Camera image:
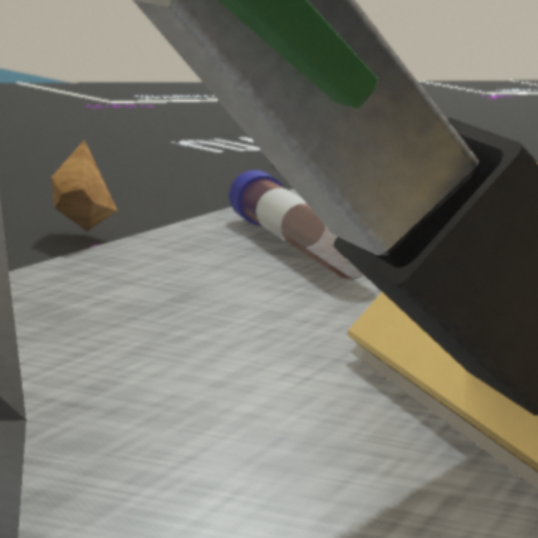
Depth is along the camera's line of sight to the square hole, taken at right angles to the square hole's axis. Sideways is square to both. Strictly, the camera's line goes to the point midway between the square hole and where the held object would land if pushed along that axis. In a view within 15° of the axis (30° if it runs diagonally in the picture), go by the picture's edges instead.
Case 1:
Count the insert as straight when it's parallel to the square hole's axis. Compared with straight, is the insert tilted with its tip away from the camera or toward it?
It's tilted with its tip toward the camera.
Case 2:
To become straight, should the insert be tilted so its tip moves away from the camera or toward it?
It should be tilted so its tip moves away from the camera.
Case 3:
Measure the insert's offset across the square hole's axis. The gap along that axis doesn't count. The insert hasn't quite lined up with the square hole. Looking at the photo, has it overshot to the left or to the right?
It has overshot to the left.
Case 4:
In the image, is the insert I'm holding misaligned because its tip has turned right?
No
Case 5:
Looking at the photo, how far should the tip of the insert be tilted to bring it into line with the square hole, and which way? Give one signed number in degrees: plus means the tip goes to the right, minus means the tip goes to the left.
6°
